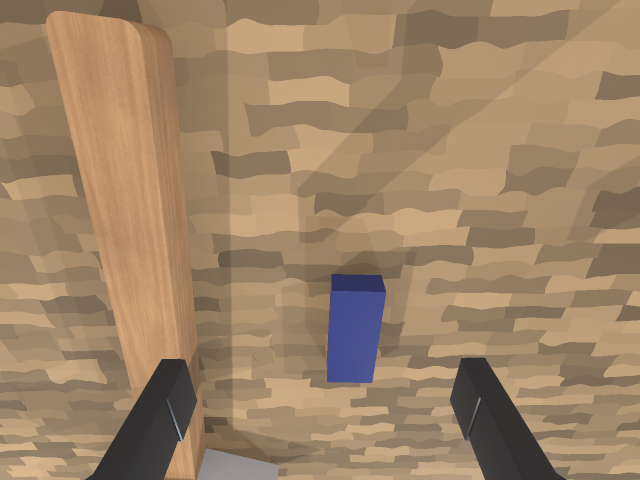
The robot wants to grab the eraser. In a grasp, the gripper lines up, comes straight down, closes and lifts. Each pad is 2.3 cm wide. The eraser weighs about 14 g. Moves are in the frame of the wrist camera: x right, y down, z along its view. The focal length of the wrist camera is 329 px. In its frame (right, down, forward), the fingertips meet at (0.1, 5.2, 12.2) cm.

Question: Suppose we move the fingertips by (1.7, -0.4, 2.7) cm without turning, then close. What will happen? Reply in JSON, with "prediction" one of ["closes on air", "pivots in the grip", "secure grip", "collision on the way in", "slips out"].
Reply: {"prediction": "closes on air"}
